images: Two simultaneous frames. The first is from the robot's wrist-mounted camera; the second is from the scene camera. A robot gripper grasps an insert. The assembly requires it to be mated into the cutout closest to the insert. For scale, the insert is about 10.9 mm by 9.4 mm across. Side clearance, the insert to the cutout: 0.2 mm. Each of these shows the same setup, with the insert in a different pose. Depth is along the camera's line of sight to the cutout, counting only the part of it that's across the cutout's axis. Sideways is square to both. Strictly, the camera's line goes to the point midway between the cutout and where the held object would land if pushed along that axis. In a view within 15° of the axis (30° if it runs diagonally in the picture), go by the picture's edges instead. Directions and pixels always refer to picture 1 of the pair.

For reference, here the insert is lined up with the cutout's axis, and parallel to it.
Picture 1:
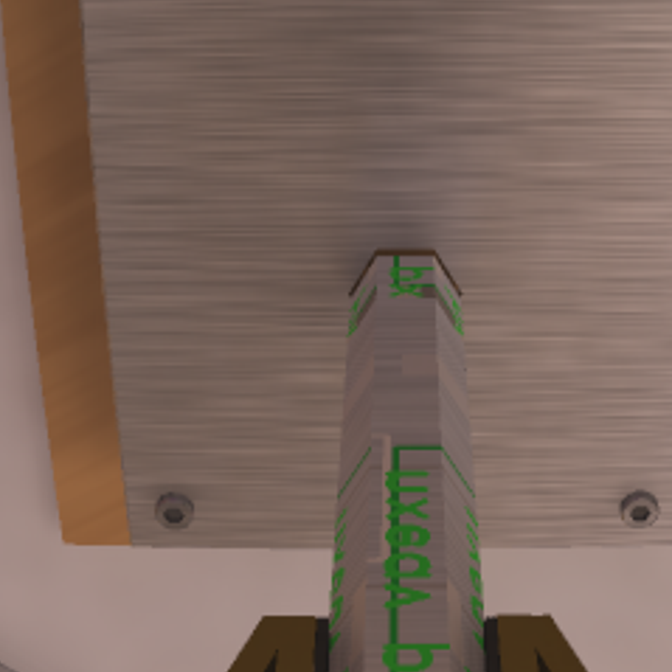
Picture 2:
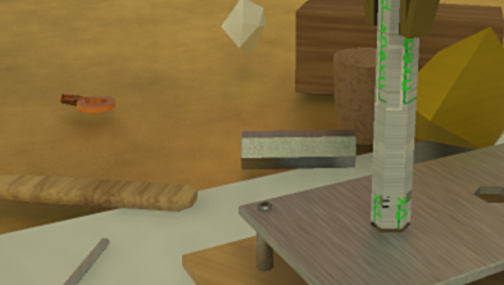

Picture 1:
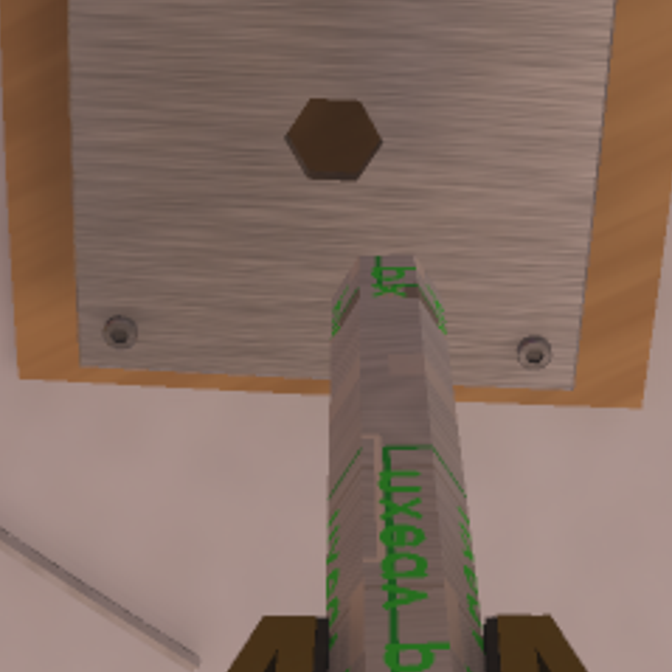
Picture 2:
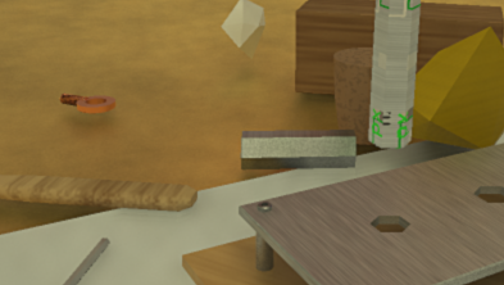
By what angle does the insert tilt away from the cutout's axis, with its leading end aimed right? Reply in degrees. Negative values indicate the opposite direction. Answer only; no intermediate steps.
-2
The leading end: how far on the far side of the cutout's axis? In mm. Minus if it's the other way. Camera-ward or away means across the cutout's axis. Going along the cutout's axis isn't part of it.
5.8
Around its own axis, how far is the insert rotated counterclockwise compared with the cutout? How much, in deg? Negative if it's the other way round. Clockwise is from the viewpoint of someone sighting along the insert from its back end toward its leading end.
3

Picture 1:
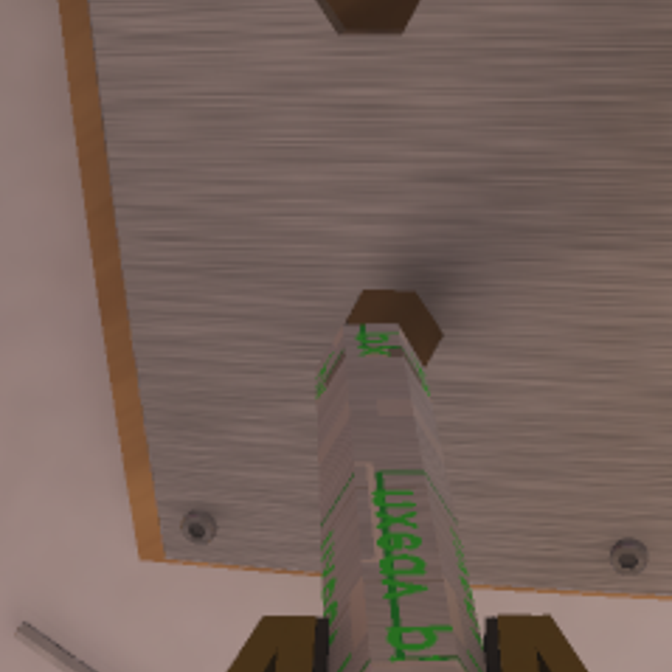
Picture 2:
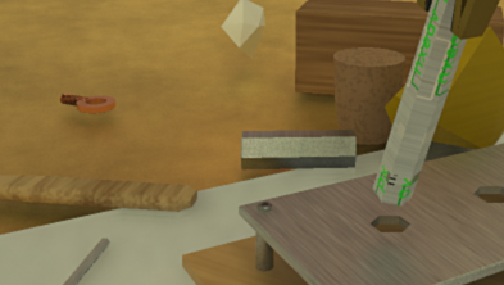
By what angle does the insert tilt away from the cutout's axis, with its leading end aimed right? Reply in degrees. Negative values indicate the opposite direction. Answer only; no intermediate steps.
-12
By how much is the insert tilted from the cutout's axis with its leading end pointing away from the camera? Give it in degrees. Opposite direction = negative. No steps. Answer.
13
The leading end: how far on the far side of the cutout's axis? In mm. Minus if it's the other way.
0.0
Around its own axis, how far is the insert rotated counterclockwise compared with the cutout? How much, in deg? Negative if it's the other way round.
-4

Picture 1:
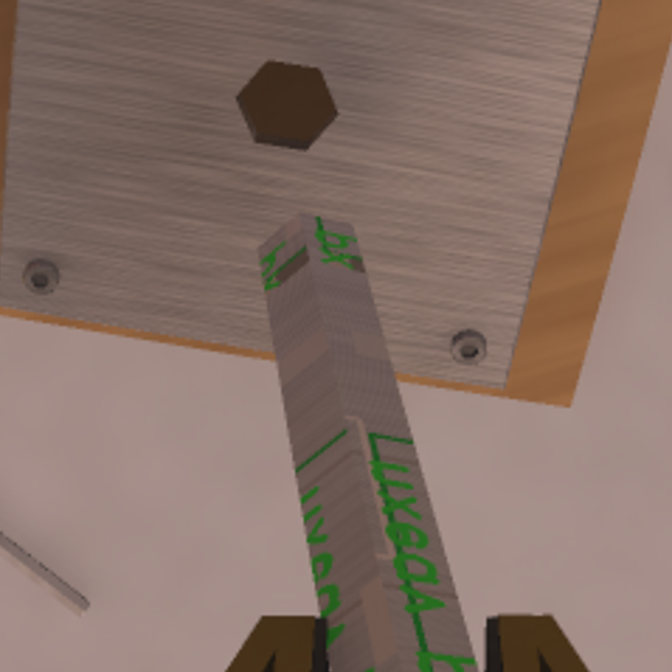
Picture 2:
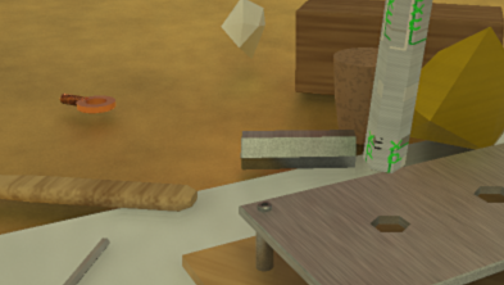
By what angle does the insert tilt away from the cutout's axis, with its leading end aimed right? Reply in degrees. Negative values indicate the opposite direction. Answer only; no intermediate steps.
-10
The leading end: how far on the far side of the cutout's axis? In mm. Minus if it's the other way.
6.4
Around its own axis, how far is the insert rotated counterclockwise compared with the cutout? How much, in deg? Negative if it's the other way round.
-9

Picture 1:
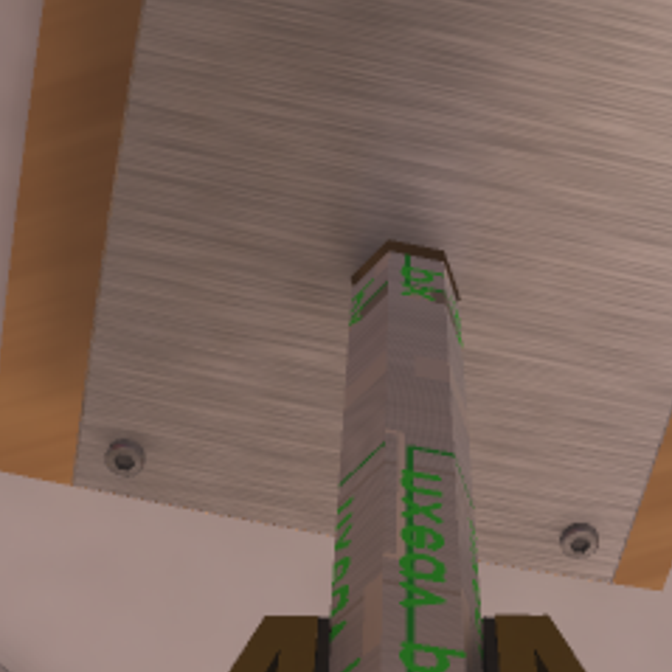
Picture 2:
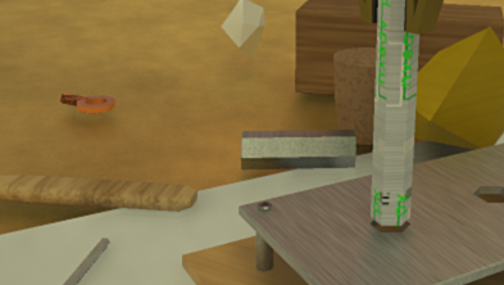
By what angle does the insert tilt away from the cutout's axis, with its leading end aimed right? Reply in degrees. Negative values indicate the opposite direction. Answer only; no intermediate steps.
0
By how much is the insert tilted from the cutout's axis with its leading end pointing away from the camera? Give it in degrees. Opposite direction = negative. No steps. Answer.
0
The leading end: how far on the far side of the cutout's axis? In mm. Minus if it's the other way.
0.1
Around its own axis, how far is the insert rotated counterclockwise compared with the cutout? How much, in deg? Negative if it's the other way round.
0
